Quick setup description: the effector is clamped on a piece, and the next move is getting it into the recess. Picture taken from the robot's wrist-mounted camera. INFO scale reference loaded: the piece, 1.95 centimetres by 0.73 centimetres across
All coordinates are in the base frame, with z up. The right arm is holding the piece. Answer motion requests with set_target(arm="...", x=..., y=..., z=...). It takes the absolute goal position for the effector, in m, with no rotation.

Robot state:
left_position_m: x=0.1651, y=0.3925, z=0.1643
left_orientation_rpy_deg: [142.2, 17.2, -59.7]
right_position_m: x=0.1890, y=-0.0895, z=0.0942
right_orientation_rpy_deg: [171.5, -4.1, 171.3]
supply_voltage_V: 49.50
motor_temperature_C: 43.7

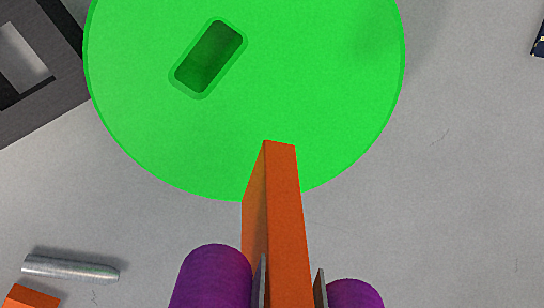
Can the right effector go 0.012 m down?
set_target(arm="right", x=0.1890, y=-0.0895, z=0.0822)
